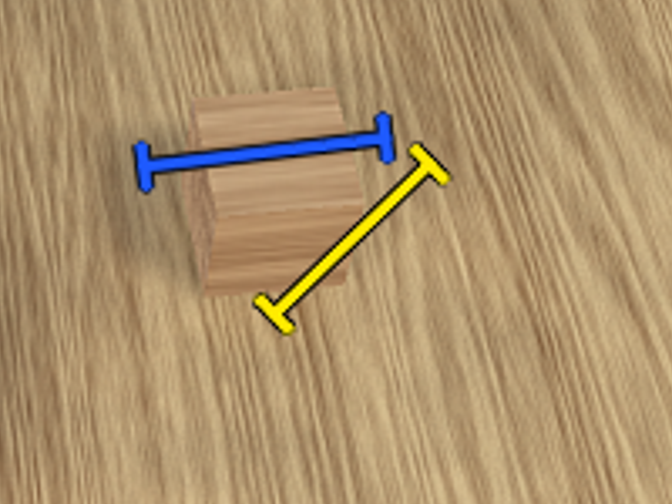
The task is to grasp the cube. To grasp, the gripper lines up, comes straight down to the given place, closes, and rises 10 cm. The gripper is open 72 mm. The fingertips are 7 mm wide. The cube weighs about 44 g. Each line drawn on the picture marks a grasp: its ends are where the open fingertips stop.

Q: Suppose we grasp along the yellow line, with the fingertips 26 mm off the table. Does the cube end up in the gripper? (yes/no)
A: no
